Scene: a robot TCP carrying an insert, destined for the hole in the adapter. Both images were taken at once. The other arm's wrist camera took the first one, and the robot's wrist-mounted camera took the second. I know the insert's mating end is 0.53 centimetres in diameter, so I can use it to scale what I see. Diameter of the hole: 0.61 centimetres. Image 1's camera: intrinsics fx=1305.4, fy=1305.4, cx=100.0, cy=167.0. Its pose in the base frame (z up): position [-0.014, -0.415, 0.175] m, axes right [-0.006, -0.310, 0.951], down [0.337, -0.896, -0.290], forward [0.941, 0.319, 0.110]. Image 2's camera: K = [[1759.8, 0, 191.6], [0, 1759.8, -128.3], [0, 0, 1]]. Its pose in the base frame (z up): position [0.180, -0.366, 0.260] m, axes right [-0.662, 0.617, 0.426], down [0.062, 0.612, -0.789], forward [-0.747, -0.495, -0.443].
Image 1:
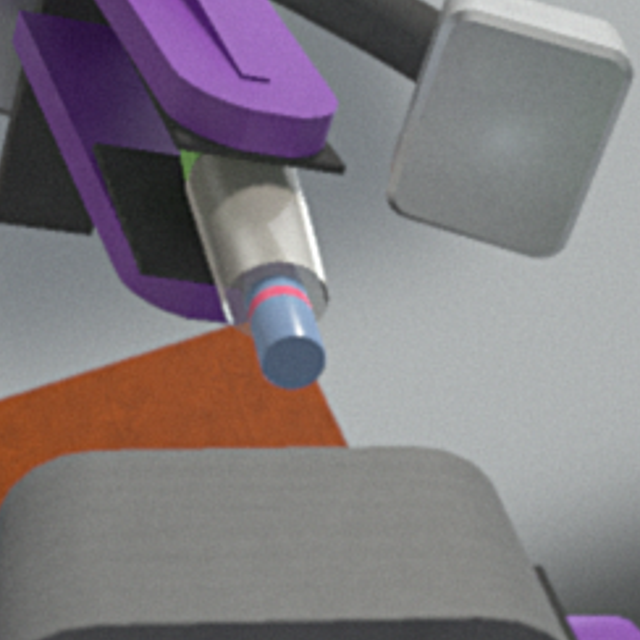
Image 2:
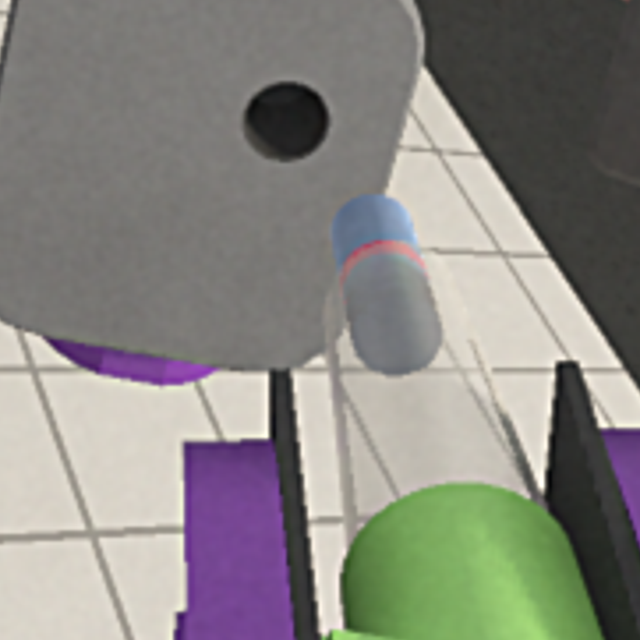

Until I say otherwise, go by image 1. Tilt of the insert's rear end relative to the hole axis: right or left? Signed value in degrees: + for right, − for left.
0.0

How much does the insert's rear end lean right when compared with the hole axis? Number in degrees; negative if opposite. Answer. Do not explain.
0.0

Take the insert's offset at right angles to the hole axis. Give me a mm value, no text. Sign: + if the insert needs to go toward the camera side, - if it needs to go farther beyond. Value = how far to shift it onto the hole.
-3.5

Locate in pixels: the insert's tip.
(294, 362)

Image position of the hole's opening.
(310, 547)

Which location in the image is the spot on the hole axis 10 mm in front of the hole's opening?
(287, 458)

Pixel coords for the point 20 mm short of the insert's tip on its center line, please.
(259, 244)

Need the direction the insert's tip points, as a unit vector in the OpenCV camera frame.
[0.03, 0.42, -0.91]

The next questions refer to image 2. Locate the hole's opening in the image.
(285, 121)

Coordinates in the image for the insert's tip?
(371, 229)

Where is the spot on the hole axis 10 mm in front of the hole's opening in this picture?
(296, 185)

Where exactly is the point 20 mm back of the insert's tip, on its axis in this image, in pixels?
(416, 413)

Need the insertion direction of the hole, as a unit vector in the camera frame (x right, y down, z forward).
[-0.02, -0.30, 0.95]

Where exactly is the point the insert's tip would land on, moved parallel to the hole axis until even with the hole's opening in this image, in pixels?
(343, 115)

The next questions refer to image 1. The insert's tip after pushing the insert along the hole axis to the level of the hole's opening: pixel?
(334, 500)
